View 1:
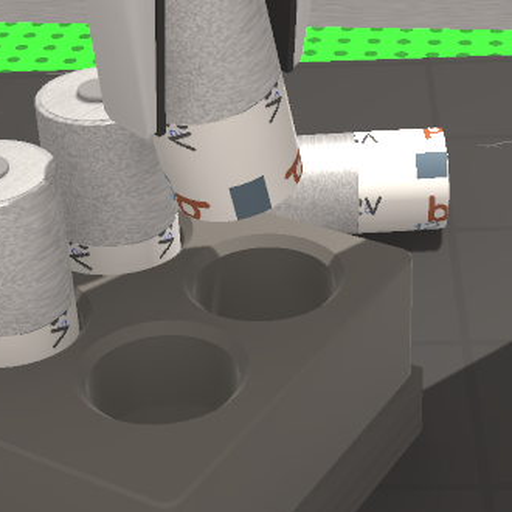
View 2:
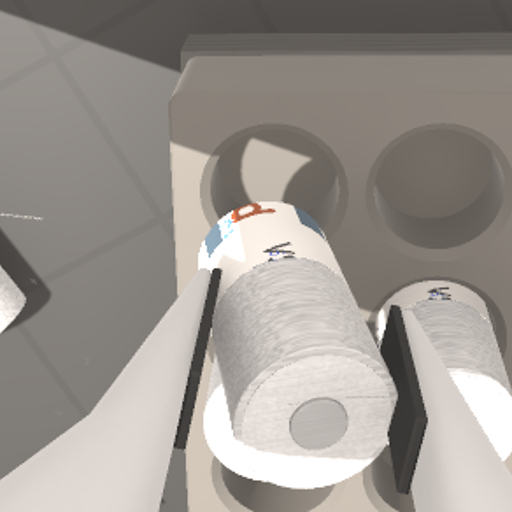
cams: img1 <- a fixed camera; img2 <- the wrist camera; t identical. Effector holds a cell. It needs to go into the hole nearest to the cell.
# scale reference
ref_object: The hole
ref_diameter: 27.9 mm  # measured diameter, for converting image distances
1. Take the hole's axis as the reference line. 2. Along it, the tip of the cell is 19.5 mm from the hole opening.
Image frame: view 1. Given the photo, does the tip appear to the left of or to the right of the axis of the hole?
left
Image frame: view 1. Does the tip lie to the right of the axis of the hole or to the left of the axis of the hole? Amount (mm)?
left, 4.2 mm
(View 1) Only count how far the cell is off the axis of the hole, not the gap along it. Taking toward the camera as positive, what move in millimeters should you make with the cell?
4.4 mm
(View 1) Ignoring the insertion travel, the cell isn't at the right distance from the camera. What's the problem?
It's too far from the camera.
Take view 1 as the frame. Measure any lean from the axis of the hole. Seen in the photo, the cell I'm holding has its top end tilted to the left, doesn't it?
Yes
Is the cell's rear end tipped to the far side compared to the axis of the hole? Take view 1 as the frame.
no
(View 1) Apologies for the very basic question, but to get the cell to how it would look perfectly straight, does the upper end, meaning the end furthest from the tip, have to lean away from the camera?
Yes
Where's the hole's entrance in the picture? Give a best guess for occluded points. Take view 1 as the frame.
(263, 275)
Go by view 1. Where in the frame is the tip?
(236, 178)
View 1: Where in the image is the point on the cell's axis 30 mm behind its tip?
(200, 47)
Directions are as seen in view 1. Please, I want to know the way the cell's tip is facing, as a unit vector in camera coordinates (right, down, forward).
[0.23, 0.69, 0.69]
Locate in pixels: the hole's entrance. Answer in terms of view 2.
(274, 193)
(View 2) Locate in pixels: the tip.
(263, 260)
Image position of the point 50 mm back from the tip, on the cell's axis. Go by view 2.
(317, 421)
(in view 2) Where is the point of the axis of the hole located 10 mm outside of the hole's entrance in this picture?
(271, 212)
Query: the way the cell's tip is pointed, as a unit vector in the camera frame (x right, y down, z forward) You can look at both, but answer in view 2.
[-0.20, -0.34, 0.92]
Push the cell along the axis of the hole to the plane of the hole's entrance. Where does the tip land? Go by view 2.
(268, 219)
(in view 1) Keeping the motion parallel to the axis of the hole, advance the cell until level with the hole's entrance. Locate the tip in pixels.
(241, 265)
